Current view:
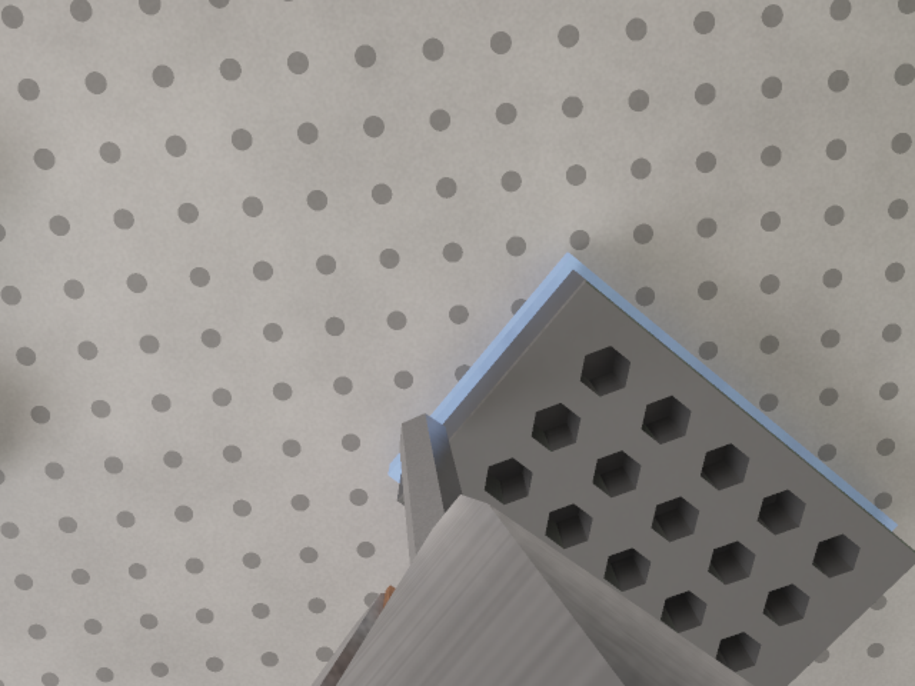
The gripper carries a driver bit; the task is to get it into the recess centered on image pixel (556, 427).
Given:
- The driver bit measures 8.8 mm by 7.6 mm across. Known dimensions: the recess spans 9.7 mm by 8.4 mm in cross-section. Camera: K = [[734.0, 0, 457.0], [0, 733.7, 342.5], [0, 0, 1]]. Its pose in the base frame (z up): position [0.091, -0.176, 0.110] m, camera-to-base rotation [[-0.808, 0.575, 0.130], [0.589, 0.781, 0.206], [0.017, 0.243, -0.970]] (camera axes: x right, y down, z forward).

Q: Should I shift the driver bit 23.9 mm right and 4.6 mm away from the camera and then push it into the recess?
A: Not yet. Tilt the driver bit's back end 5 degrees left and 3 degrees towards the camera, pivoting on its tip. Then make that move, and slide it straight in.
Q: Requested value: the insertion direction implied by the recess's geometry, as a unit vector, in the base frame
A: [0.00, 0.00, -1.00]
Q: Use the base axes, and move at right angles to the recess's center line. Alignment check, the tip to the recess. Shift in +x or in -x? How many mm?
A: -x, 19.4 mm
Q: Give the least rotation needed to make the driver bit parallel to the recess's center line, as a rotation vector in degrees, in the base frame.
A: [5, 3, 0]
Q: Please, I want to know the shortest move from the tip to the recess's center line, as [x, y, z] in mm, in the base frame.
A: [-19.4, 14.8, 0.0]
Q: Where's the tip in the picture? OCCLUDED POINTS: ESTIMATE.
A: [422, 435]
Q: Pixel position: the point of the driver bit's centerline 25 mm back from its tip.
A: [433, 503]
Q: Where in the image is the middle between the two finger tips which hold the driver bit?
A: [441, 579]
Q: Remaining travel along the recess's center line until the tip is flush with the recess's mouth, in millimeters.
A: 5.1 mm
